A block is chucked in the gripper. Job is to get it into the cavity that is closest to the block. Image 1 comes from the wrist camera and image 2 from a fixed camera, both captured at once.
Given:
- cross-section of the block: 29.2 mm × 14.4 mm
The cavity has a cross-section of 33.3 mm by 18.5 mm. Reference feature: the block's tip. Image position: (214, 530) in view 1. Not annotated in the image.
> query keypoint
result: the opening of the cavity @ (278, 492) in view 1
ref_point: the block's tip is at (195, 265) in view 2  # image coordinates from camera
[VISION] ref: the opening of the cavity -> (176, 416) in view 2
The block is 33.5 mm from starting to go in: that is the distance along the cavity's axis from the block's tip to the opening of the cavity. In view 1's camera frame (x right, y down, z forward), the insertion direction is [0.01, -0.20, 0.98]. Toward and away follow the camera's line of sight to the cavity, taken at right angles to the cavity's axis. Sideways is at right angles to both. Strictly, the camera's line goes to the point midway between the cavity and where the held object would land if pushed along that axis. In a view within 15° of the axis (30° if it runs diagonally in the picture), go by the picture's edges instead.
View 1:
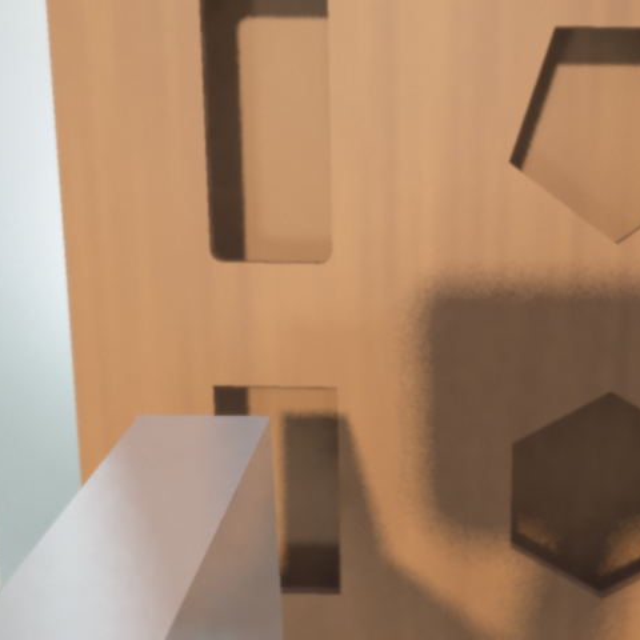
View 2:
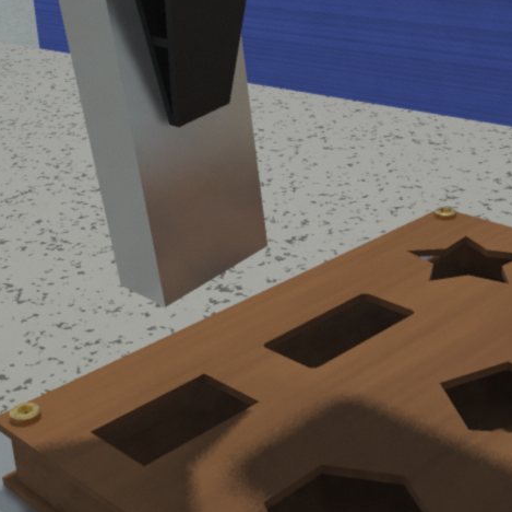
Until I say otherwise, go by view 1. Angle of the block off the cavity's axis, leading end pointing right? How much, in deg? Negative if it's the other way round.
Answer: -5
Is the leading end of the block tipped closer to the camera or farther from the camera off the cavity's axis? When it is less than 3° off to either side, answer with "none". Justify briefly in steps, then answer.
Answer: Leading end at (214, 530)
10 mm back along its center line: (191, 580)
If it were straight, that would be at (188, 569)
The difference has a component of 8.9 px farther from the camera
At about 8.7 px/mm, that's 8.9 / 8.7 = 1.0 mm
Its back end leans asin(1.0 / 10) = 6° that way, so its leading end points closer to the camera
=> Closer
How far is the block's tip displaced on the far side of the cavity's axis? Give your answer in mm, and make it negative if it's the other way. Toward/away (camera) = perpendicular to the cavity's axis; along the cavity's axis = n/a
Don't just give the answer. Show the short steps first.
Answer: View 1: leading end at (214, 530), cavity at (278, 492)
View 2: leading end at (195, 265), cavity at (176, 416)
Let g be the gap along the axis, d the offset away from view 1's camera, and s the offset to the right in view 1
s ≈ -4.4 mm
In view 1 it looks 7.2 mm out along the axis: 0.41 g + 0.91 d + 0.03 s = 7.2
In view 2 it looks 31.0 mm out along the axis: 0.84 g - 0.06 d - 0.54 s = 31.0
Solving: g = 33.6 mm, d = -7.1 mm
=> -7.1
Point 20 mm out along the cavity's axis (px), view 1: (246, 548)
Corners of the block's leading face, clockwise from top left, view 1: (140, 414), (270, 415), (283, 637), (163, 635)
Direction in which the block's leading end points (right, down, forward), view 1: [0.00, -0.32, 0.95]
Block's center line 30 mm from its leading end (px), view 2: (173, 134)
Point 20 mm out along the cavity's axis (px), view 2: (169, 336)
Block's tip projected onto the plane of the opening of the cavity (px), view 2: (204, 401)
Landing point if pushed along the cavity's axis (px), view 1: (276, 439)
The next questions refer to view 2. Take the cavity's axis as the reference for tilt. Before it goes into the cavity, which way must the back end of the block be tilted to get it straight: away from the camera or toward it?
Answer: The back end must be tilted 5° away from the camera.
